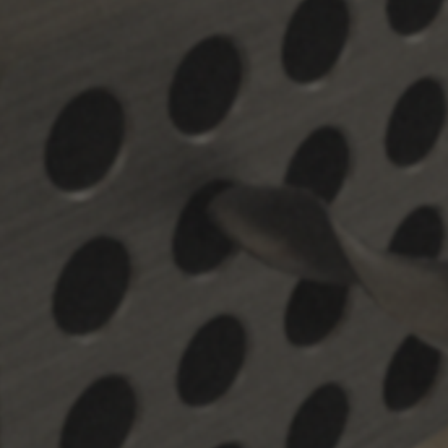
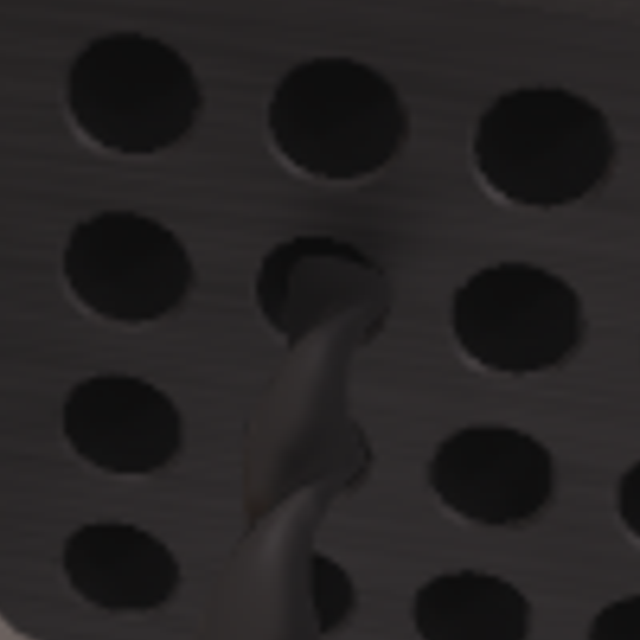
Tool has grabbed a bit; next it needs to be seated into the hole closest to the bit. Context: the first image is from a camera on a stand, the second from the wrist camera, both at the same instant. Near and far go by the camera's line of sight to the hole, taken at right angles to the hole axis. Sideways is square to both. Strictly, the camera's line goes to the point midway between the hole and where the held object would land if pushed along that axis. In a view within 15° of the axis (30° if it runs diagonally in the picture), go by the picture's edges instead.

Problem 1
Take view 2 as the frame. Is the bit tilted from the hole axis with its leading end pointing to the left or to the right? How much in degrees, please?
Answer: 0°
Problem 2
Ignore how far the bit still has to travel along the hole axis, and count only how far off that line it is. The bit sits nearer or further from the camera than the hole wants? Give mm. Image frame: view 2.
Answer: Nearer, 3.9 mm.
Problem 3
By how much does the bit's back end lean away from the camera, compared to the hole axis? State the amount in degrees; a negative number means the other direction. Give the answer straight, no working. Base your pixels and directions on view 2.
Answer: 0
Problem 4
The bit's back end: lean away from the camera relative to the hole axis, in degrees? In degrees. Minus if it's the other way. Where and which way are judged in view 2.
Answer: 0
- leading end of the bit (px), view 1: (235, 203)
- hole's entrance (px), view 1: (212, 229)
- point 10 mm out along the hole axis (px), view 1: (267, 255)
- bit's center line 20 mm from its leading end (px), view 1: (348, 255)
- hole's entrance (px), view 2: (318, 297)
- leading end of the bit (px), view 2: (344, 280)
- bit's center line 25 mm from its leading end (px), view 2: (311, 423)
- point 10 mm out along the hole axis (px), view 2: (305, 350)
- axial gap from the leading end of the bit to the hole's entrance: 1.8 mm
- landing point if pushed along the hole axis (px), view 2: (346, 271)
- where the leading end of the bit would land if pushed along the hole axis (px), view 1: (226, 198)
